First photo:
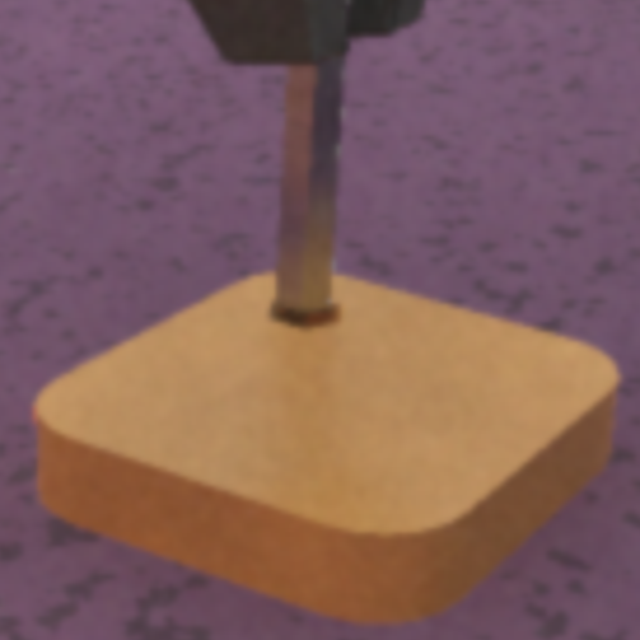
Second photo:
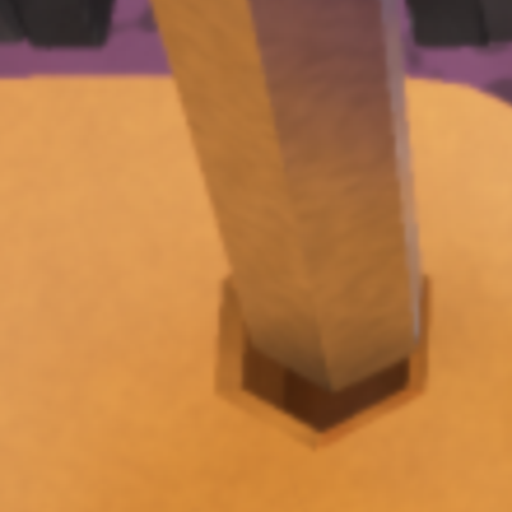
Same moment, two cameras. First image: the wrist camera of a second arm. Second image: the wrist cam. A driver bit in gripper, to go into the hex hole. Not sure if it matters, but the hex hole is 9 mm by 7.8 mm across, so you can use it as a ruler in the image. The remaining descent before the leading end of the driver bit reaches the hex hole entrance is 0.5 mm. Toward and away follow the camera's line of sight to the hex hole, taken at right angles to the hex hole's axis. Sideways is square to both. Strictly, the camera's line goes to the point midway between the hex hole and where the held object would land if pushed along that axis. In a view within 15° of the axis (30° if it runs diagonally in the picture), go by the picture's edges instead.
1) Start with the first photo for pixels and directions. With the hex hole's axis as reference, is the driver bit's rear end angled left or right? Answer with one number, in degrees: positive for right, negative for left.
1.4
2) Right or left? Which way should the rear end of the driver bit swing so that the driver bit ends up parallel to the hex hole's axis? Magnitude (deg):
Left, 1.4 degrees
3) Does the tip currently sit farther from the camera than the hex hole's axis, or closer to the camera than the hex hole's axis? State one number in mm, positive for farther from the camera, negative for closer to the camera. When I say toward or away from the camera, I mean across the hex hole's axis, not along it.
1.2
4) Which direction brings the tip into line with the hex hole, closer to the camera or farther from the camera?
Closer
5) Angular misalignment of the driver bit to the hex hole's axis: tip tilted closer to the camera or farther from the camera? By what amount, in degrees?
Closer, 5.7 degrees
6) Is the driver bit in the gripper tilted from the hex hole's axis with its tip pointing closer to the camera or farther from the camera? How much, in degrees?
Closer, 5.7 degrees
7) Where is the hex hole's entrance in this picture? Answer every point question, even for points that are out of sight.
[305, 312]
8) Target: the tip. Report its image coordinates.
[302, 305]
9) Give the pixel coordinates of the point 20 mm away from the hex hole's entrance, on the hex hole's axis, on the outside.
[310, 172]
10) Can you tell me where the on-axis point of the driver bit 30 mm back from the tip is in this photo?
[315, 87]
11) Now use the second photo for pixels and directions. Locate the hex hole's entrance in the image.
[323, 335]
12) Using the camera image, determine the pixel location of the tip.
[339, 310]
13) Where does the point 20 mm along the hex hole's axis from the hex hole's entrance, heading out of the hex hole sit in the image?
[227, 149]
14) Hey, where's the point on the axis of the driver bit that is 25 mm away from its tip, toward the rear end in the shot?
[287, 36]
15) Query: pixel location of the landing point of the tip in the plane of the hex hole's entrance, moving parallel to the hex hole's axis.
[341, 314]
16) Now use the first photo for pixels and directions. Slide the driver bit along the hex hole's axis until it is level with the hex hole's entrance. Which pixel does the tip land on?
[302, 308]
